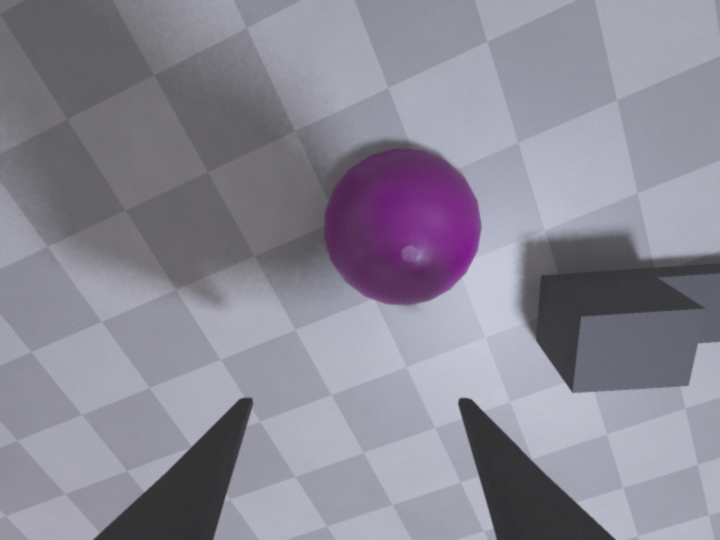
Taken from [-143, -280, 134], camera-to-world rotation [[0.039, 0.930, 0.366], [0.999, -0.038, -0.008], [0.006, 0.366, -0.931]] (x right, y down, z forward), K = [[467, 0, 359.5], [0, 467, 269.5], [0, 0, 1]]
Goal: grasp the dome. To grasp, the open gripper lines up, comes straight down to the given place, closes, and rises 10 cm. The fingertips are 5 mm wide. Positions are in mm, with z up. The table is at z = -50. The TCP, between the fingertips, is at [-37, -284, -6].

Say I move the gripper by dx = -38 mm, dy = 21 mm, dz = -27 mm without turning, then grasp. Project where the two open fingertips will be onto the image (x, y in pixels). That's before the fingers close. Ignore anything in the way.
[309, 274] and [502, 275]

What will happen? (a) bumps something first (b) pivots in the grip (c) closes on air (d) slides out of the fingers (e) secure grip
d
